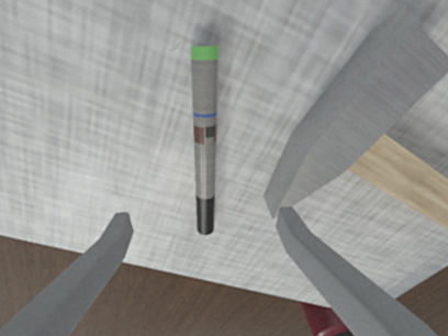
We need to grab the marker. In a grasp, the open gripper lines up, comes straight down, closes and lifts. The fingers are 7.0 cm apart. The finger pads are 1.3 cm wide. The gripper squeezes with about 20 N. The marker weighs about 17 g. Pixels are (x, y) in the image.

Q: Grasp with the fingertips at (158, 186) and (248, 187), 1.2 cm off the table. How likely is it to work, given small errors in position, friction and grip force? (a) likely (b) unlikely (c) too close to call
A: c
